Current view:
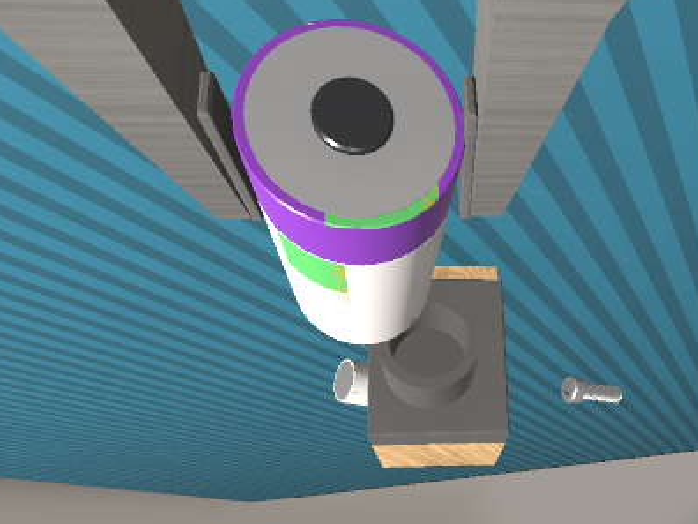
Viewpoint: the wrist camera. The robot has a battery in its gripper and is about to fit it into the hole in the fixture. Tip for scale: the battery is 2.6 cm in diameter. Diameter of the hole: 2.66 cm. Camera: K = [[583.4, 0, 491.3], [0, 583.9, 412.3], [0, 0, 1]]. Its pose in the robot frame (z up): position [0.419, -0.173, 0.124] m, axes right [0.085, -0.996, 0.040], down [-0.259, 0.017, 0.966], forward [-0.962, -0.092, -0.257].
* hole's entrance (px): (428, 339)
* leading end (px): (362, 280)
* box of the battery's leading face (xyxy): [293, 218, 428, 344]
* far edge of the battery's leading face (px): (354, 218)
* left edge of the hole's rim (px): (388, 344)
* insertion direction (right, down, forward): [-0.08, 0.26, 0.96]
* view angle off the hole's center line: 22°
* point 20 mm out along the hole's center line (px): (427, 314)
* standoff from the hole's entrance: 7.65 cm
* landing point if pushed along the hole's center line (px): (392, 393)
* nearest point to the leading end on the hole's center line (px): (421, 199)
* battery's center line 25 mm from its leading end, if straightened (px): (341, 203)
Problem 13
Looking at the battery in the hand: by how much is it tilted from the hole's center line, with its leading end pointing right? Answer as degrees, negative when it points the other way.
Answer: -5
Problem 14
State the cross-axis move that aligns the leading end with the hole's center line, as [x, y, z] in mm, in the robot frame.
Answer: [0.0, -11.7, -18.6]
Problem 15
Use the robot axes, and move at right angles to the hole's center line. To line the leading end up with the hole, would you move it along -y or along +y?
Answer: -y
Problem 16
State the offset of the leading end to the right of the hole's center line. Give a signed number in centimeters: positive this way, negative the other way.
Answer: -1.40
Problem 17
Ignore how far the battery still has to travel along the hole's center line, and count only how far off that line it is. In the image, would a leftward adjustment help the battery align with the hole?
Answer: No
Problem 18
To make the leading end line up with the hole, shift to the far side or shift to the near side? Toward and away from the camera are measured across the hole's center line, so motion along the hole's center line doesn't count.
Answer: far side
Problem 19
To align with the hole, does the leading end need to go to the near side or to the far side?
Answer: far side
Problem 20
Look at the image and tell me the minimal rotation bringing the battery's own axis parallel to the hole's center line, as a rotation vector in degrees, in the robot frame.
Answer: [0, 7, 6]
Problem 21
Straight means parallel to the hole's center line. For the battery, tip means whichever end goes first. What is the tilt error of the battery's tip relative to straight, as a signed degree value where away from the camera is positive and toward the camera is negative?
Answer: +7°
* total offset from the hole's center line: 2.20 cm
